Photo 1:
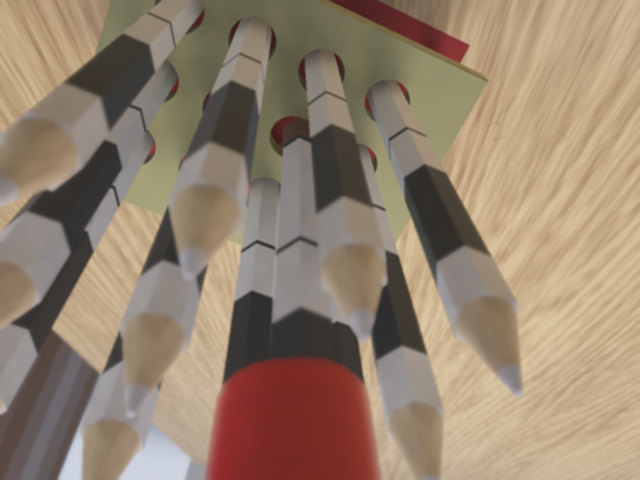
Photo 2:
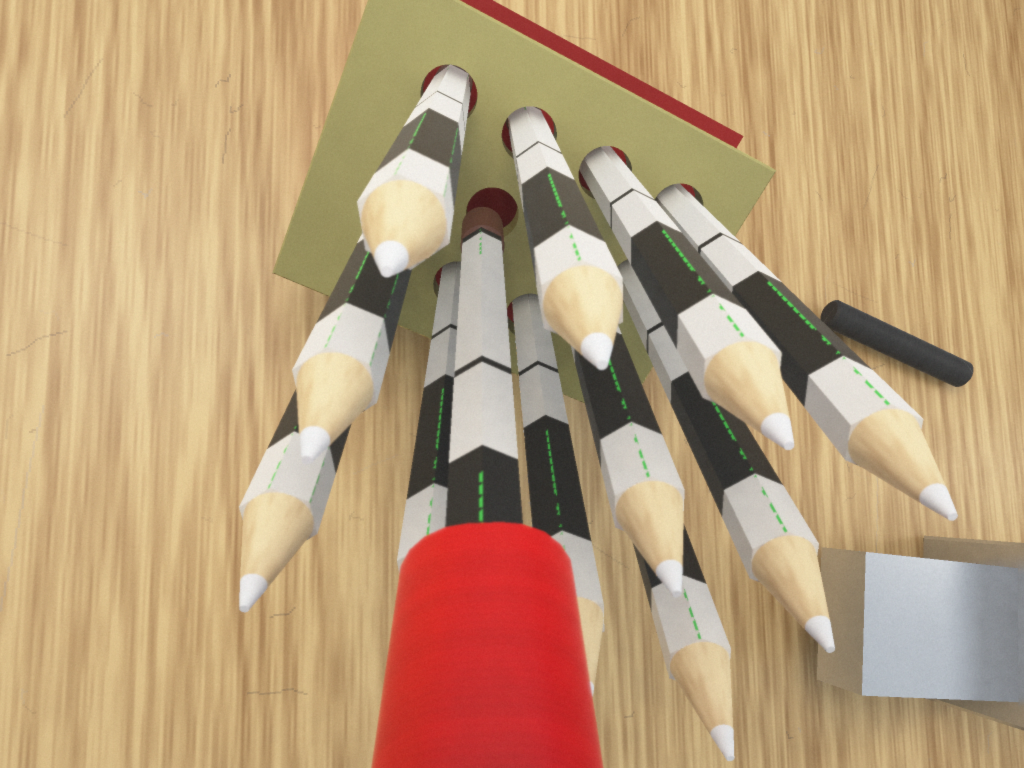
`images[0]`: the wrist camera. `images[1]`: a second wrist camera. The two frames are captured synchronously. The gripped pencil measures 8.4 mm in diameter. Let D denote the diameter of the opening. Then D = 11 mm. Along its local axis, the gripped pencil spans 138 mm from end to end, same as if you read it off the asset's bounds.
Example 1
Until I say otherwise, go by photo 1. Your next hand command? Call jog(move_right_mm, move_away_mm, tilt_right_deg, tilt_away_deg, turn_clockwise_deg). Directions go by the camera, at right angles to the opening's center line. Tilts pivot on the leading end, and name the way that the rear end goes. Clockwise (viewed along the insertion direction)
jog(-2.0, 1.7, 0, 2, 0)
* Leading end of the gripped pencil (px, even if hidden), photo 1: (300, 134)
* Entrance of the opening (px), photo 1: (292, 137)
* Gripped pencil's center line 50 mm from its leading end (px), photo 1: (301, 218)
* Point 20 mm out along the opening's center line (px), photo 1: (291, 168)
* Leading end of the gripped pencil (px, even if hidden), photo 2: (482, 225)
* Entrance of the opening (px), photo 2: (492, 213)
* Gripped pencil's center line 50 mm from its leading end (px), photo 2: (483, 331)
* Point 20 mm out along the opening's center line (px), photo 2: (493, 242)
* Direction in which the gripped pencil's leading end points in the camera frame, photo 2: [-0.04, -0.50, 0.86]
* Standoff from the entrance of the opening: 2.7 mm
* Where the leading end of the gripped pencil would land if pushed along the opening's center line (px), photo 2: (482, 221)
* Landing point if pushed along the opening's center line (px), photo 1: (300, 130)
